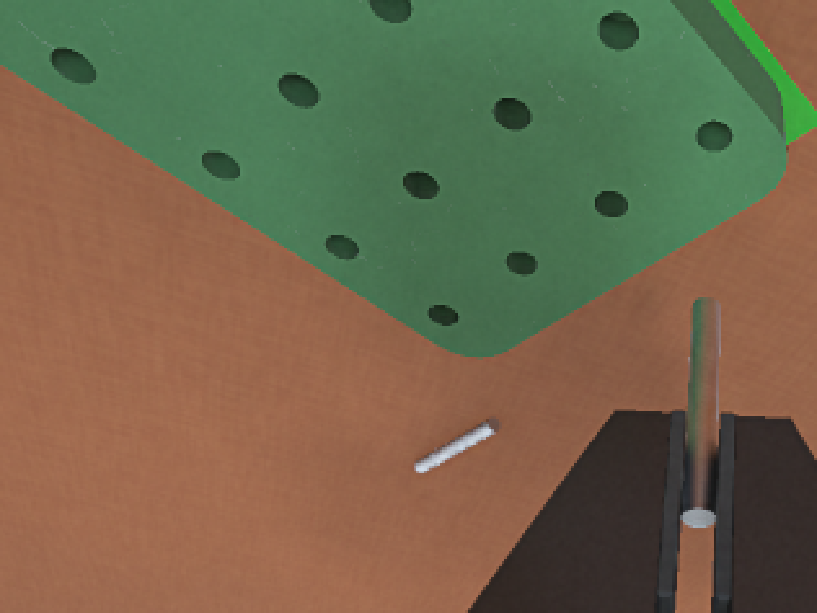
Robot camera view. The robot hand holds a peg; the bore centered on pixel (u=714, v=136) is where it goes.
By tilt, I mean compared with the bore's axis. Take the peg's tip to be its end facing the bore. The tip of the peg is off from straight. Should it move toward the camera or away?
toward
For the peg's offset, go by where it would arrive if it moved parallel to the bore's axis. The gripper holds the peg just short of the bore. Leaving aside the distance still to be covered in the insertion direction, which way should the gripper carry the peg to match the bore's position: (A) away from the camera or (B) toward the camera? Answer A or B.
B
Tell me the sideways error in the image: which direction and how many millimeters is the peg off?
Left, 1.2 mm
